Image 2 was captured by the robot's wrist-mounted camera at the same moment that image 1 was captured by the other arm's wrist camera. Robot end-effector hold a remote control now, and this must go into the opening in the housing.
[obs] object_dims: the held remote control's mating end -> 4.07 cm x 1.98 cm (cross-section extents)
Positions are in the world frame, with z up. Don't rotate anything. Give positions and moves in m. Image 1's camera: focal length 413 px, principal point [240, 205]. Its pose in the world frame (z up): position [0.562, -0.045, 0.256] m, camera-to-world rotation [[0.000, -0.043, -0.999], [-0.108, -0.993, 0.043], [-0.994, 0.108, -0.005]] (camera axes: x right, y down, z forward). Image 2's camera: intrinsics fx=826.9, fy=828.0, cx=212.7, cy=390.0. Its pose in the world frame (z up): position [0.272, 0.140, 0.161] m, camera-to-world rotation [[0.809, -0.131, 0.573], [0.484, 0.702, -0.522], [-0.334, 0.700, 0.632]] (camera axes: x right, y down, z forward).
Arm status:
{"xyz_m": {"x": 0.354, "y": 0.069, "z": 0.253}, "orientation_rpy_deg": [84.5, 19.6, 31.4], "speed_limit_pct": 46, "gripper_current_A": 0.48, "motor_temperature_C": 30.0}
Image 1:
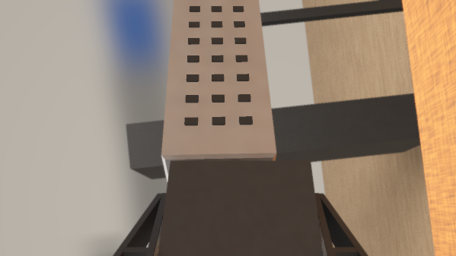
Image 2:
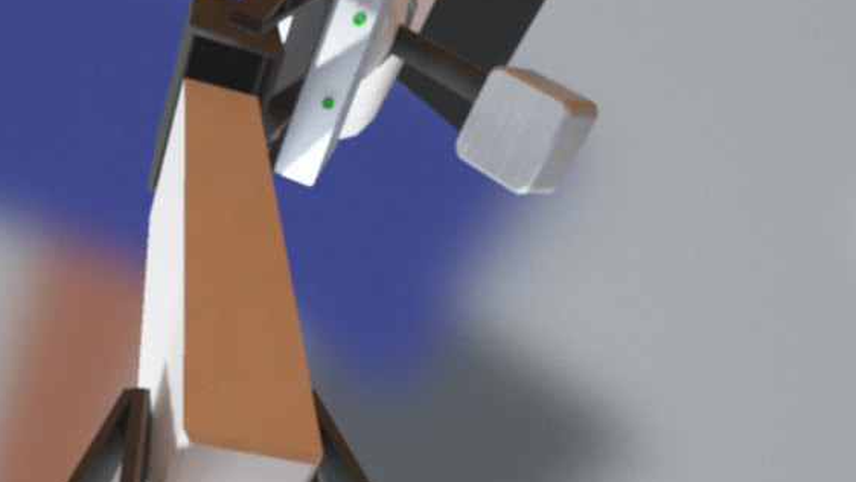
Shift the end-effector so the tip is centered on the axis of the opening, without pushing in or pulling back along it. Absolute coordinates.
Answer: {"x": 0.355, "y": 0.069, "z": 0.245}

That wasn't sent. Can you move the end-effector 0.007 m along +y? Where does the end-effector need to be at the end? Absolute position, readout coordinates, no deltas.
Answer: {"x": 0.354, "y": 0.076, "z": 0.253}
